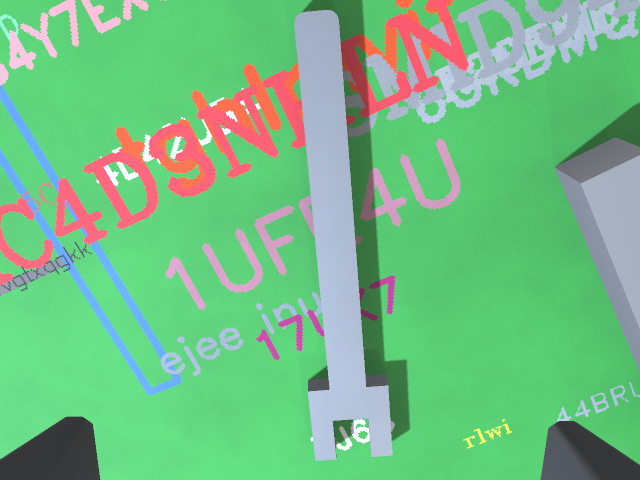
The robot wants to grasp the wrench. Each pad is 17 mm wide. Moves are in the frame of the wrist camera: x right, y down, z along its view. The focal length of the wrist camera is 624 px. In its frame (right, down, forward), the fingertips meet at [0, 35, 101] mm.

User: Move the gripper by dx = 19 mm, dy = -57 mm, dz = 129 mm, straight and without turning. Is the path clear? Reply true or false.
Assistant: true

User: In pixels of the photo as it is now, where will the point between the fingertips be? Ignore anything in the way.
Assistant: [372, 182]
